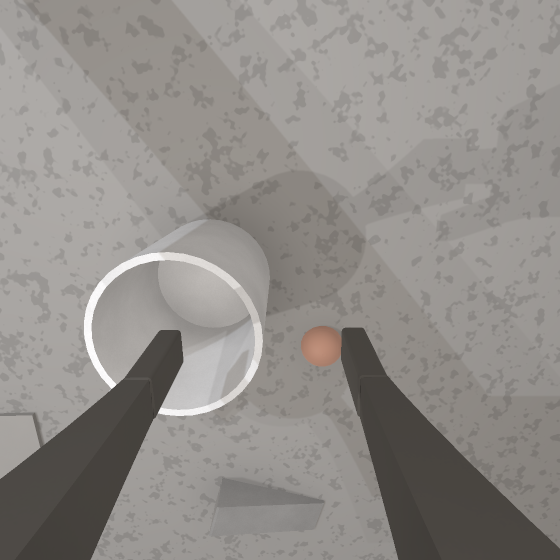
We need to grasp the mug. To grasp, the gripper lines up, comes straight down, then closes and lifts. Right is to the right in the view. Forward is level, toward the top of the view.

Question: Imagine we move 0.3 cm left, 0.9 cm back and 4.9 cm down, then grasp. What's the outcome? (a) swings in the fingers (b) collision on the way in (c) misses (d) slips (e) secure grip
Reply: e

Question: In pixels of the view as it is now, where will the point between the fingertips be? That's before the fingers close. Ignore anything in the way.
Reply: (261, 319)

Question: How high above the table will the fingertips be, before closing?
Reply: 6.7 cm

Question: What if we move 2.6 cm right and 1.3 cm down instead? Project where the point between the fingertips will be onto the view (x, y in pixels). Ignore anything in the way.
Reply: (319, 332)

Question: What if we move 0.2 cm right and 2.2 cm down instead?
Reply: (267, 324)

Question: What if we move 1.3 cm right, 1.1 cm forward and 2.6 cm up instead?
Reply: (294, 350)

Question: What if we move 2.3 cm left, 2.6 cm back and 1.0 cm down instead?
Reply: (214, 386)

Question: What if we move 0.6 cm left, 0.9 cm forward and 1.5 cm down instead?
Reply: (249, 311)

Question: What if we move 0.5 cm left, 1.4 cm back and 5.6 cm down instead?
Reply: (258, 323)

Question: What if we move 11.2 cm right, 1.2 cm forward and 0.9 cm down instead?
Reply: (521, 311)

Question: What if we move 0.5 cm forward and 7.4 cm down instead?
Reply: (267, 282)
